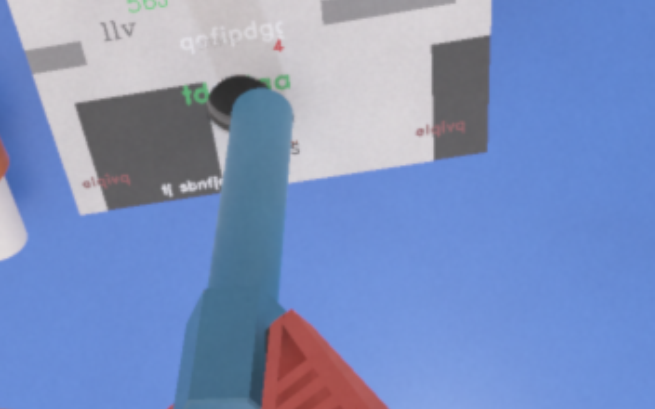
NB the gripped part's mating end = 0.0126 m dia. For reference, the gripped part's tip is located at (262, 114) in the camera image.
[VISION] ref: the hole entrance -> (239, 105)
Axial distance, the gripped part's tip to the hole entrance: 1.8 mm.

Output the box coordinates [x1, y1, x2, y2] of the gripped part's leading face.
[232, 88, 293, 140]

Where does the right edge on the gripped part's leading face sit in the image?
(293, 114)

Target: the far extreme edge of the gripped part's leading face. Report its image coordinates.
(264, 140)

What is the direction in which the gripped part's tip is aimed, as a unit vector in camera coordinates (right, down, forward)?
[0.08, -0.78, 0.62]

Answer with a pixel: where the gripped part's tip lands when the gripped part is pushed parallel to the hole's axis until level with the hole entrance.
(262, 110)

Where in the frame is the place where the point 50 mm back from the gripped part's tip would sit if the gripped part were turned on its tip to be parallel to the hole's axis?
(277, 276)

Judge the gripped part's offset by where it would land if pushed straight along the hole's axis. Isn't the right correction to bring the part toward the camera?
Yes

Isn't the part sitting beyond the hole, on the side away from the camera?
Yes

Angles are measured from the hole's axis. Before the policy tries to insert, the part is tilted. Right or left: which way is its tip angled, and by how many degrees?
Right, 7 degrees

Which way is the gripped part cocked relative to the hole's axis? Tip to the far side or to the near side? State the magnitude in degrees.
near side, 3 degrees

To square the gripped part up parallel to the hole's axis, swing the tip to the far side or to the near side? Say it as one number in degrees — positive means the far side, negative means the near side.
3
